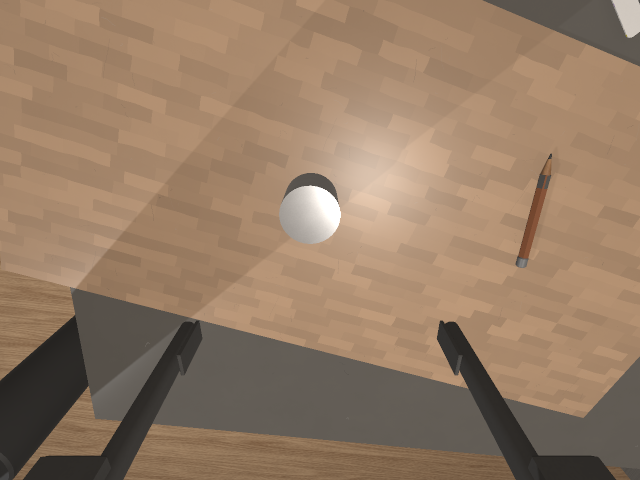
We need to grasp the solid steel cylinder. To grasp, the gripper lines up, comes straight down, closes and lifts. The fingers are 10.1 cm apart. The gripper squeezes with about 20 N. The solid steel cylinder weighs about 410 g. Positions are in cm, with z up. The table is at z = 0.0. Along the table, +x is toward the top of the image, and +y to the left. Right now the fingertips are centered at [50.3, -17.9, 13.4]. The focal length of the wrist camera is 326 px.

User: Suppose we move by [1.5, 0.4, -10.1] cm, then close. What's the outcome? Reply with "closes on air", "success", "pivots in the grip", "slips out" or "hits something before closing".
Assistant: success

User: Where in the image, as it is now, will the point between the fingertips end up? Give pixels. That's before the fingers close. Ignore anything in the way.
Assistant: [313, 218]

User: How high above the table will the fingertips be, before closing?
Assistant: 3.3 cm

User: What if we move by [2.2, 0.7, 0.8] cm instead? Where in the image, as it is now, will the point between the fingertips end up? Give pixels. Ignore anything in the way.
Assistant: [301, 294]

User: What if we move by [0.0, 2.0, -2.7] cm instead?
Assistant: [280, 294]

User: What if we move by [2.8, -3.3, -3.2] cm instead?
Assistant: [387, 240]

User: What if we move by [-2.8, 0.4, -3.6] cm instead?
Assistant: [311, 327]

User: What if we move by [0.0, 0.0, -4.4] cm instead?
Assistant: [319, 277]

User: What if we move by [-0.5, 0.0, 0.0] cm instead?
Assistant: [319, 338]

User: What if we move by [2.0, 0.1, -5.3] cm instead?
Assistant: [318, 238]
